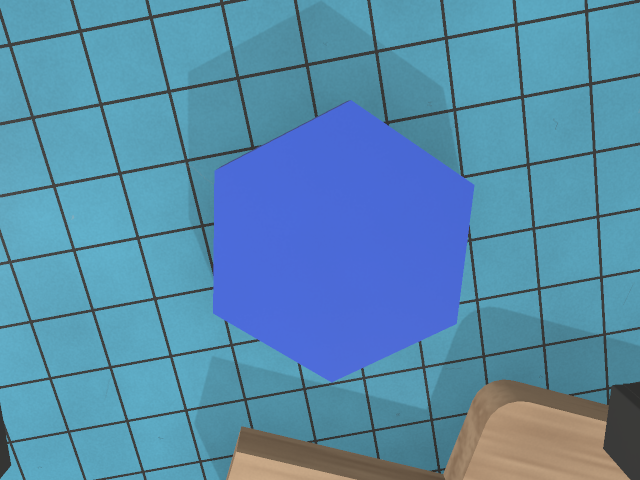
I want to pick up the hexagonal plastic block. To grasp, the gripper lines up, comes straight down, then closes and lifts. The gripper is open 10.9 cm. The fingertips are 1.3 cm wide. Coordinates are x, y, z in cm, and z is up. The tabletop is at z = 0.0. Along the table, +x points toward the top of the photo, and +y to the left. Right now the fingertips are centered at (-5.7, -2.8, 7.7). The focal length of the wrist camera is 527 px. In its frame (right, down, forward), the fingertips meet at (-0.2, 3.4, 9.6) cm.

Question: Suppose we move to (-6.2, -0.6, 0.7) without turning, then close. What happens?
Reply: A finger hits the hexagonal plastic block on the way in.
